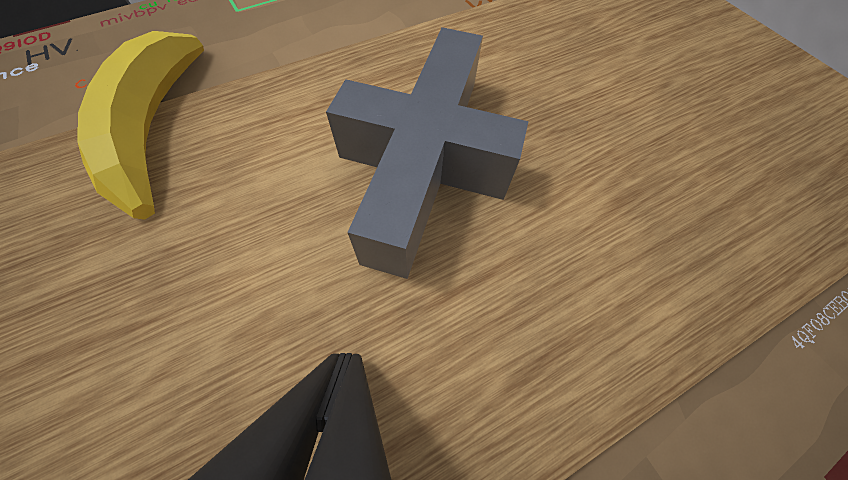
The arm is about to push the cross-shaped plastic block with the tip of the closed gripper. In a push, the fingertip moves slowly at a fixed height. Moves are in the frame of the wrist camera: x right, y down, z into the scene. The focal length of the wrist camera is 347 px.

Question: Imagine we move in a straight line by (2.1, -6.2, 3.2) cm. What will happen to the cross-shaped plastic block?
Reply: It slides along with almost no turn.

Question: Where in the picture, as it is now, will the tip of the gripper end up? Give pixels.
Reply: (407, 199)

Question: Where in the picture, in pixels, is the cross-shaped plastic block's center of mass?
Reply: (426, 140)

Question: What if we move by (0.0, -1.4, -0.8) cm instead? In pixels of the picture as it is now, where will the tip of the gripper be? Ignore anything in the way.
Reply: (341, 324)
